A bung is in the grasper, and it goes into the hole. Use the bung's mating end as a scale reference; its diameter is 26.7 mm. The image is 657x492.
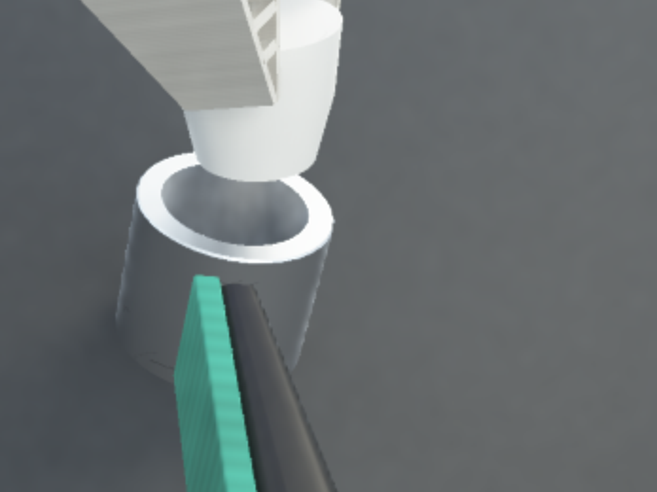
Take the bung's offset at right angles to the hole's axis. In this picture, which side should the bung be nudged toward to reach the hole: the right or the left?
It should be nudged toward the left.
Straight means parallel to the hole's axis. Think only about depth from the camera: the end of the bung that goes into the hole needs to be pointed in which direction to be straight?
Away from the camera
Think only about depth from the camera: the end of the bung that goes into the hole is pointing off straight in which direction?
Toward the camera
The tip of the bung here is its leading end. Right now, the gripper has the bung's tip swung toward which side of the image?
Right
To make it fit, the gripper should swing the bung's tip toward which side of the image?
Left
